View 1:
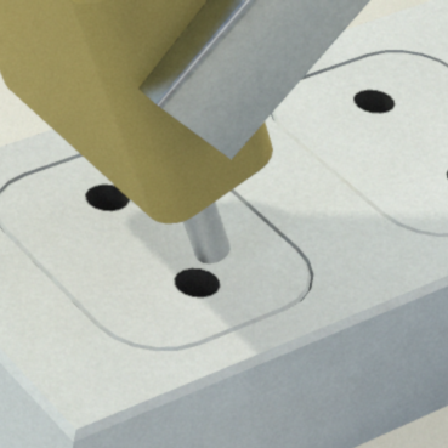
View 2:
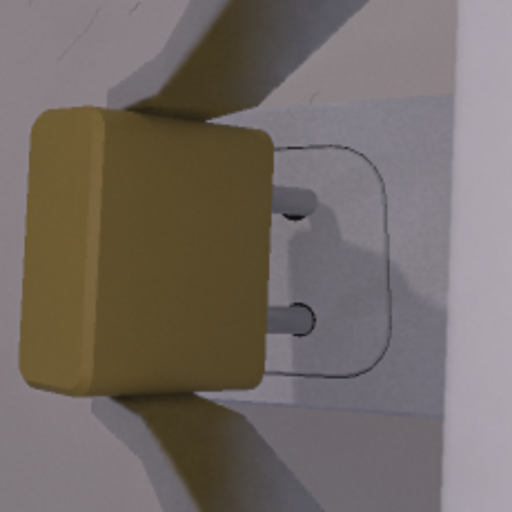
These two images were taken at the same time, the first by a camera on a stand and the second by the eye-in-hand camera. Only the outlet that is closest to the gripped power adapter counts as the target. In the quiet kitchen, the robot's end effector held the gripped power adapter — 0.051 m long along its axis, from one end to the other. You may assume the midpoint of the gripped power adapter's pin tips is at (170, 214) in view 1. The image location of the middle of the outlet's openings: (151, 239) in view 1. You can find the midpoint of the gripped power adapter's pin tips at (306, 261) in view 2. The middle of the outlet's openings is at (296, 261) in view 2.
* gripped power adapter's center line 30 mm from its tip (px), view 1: (103, 32)
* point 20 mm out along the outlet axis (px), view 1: (167, 105)
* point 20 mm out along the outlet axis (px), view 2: (248, 270)
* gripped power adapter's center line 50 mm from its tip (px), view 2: (60, 249)
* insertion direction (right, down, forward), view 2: [0.55, -0.01, 0.84]
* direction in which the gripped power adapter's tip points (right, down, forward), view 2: [0.81, 0.07, 0.58]
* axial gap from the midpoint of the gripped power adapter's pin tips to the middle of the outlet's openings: 3 mm
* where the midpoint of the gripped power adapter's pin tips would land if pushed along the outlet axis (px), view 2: (312, 260)
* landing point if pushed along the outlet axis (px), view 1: (167, 231)
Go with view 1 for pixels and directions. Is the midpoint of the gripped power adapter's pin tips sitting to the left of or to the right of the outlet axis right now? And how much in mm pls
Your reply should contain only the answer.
right, 2 mm
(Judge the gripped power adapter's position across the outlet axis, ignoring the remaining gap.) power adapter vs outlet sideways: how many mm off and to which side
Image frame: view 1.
2 mm, right
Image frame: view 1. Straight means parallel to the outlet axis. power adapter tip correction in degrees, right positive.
-19
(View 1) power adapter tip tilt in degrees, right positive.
19
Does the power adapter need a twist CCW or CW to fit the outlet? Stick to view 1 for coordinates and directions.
It needs a 2° twist CCW.
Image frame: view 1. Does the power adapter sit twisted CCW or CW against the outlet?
It sits twisted 2° CW.
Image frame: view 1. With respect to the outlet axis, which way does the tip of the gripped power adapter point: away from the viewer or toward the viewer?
away
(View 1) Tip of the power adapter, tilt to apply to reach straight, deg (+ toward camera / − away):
10°
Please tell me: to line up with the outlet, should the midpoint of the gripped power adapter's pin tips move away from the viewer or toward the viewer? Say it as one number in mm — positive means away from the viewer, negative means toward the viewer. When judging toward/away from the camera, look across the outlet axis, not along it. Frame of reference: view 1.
-2
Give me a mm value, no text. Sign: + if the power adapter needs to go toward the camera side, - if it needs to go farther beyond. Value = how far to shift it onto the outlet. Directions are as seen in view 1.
2
